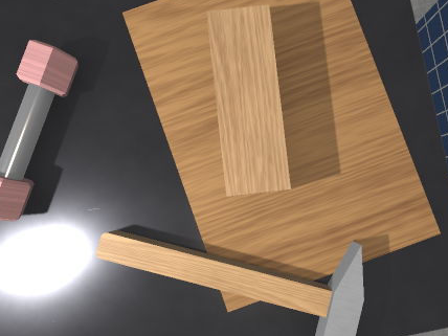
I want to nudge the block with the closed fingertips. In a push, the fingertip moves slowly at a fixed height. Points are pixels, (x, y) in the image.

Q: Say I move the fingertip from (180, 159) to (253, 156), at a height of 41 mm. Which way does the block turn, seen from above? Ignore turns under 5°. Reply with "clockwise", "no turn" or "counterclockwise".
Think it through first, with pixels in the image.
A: In the image, it goes mostly right.
The center of mass is at (248, 106).
The push's line passes below the center of mass.
Pushing right, below the center of mass, turns it counterclockwise.
Answer: counterclockwise
